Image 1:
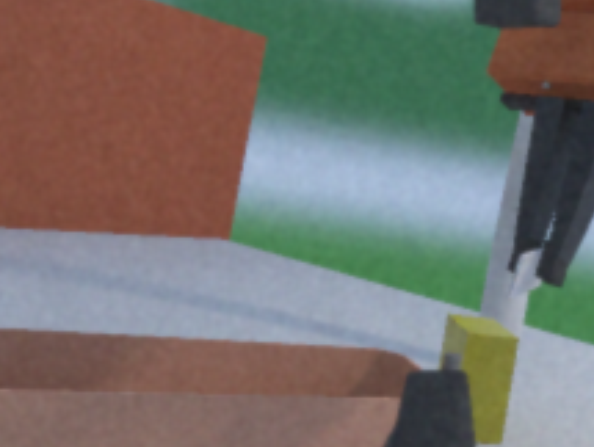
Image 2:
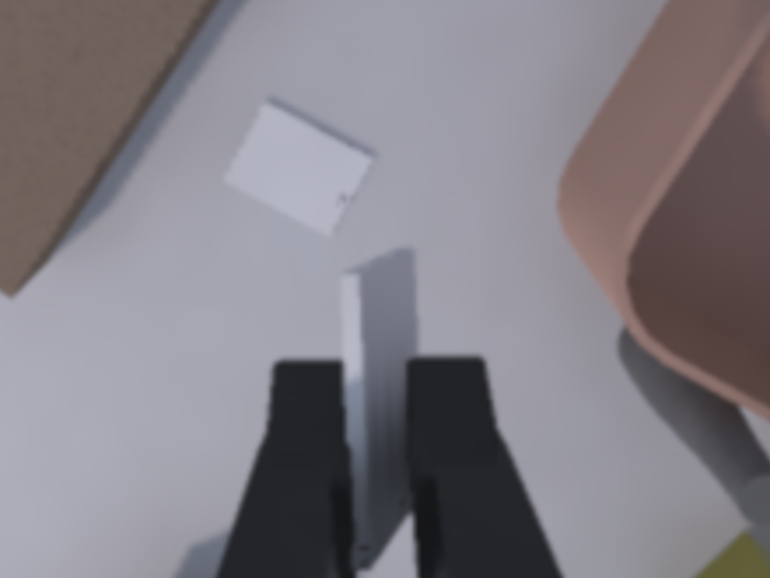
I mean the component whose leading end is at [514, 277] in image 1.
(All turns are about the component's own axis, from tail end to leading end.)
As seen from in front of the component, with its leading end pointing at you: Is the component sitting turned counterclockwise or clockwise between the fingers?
clockwise
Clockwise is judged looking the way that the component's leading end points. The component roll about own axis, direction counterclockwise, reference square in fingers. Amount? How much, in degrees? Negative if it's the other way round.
17
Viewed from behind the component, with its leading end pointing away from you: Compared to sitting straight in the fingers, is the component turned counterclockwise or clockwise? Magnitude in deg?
counterclockwise, 17 degrees
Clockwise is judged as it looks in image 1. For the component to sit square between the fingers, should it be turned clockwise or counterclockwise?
counterclockwise
